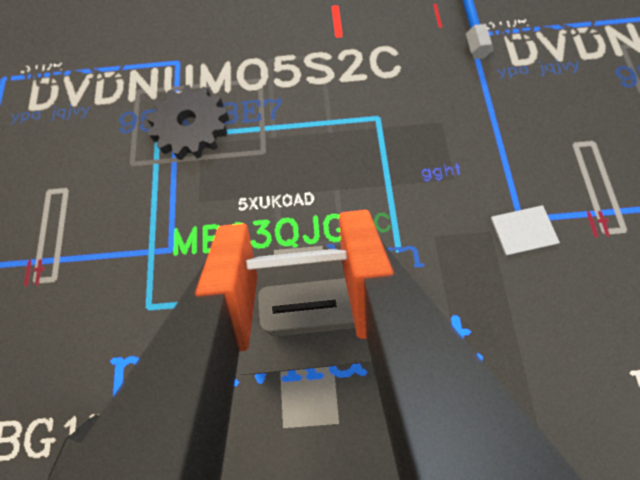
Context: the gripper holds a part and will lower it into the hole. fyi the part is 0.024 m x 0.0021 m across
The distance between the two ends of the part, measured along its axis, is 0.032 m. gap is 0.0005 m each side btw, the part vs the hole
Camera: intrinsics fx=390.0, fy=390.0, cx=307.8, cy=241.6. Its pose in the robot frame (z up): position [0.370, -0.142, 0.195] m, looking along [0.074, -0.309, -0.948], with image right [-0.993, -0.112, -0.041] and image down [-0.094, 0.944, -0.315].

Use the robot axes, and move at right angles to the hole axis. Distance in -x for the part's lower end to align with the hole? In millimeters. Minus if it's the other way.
2
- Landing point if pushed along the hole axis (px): (301, 278)

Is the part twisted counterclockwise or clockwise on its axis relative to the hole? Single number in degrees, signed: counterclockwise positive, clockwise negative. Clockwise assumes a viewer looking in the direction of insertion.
0
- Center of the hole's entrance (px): (304, 306)
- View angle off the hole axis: 9°

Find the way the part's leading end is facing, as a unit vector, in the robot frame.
[0.11, -0.30, -0.95]

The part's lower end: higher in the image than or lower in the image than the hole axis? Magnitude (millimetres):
11 mm higher

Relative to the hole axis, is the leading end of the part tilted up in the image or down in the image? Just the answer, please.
Up

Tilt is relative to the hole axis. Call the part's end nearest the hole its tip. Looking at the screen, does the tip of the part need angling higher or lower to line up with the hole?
Lower
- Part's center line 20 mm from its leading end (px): (296, 258)

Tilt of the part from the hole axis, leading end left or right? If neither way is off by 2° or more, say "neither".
Left

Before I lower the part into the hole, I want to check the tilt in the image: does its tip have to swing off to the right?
Yes
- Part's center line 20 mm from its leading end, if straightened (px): (291, 235)
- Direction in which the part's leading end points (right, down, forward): [-0.04, 0.01, 1.00]
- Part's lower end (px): (296, 256)

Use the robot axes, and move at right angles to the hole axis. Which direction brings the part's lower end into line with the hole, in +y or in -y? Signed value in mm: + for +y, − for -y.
11

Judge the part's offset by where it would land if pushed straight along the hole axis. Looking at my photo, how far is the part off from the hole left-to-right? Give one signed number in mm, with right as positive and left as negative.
-1 mm

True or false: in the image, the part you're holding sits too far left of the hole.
True
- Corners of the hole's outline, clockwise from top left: (271, 306), (335, 299), (336, 307), (272, 314)
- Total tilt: 19°
